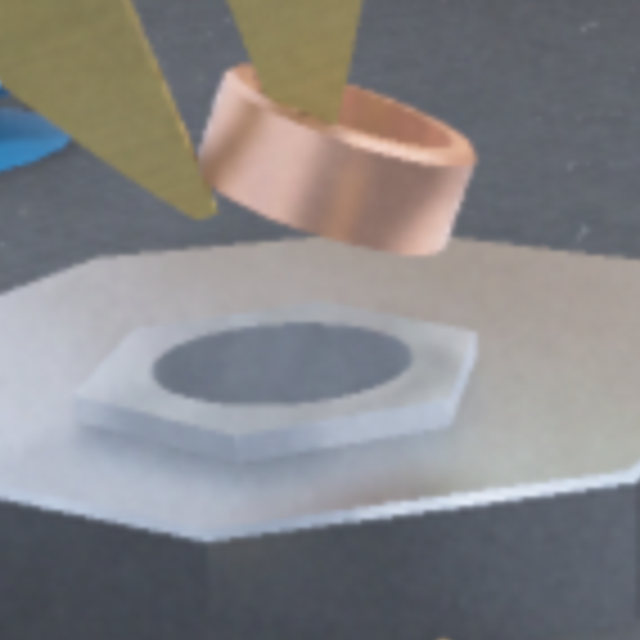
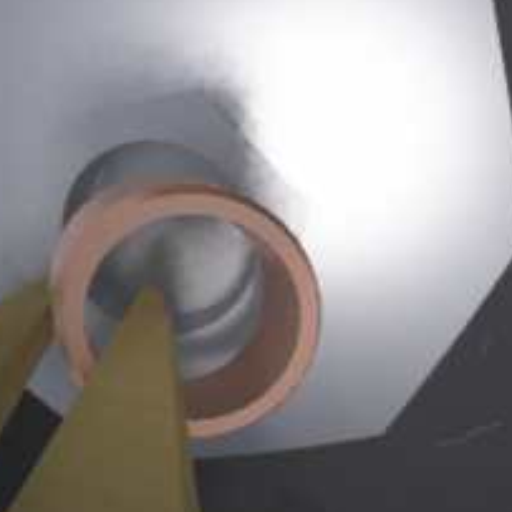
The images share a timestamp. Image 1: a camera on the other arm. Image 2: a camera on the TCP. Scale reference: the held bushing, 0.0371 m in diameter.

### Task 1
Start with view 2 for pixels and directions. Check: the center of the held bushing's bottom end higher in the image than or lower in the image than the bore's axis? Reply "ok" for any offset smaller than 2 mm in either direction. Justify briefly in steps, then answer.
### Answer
Leading end at (172, 292), bore at (156, 239)
Gap along the axis ≈ 24.7 mm
Pushed straight in, it lands at (190, 261)
Its miss has a component of 18.6 px toward the bottom of the picture
Scale that way ≈ 5.11 px/mm
Offset = 18.6 / 5.11 = 3.6 mm
Answer: lower
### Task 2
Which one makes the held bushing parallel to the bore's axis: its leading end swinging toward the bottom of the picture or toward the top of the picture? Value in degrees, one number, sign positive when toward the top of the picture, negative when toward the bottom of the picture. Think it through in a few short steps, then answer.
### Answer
Leading end at (172, 292)
10 mm back along its center line: (188, 312)
If it were straight, that would be at (162, 309)
The difference has a component of 1.5 px toward the bottom of the picture
At about 6.83 px/mm, that's 1.5 / 6.83 = 0.2 mm
Its tail end leans asin(0.2 / 10) = 1° that way, so its leading end points toward the top of the picture
Answer: -1
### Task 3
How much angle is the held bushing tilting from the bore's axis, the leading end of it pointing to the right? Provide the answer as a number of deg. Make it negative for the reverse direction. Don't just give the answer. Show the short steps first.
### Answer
Leading end at (172, 292)
10 mm back along its center line: (188, 312)
If it were straight, that would be at (162, 309)
The difference has a component of 25.6 px to the right
At about 7.27 px/mm, that's 25.6 / 7.27 = 3.5 mm
Its tail end leans asin(3.5 / 10) = 20° that way, so its leading end points to the left
Answer: -20
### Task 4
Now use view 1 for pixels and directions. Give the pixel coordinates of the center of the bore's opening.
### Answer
(282, 361)
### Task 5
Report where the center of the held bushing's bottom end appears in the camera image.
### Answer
(321, 202)
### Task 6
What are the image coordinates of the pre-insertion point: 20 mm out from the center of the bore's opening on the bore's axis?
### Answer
(276, 230)
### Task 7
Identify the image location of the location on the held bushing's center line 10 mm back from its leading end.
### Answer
(343, 137)
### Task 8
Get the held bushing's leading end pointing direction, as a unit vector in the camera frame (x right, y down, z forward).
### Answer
[-0.34, 0.92, 0.19]
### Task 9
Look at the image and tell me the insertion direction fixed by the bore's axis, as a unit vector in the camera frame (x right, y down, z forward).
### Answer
[0.01, 0.97, 0.23]
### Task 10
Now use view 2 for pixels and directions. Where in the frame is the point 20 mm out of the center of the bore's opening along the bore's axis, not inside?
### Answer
(136, 259)
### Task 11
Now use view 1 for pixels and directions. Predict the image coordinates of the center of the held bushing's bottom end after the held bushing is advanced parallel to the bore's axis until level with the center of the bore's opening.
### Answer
(328, 366)
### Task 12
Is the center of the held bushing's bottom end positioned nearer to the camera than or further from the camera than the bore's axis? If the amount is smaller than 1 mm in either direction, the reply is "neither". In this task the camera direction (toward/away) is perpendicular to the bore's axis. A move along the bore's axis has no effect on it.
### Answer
nearer
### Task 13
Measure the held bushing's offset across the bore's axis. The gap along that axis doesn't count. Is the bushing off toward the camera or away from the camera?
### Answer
toward the camera
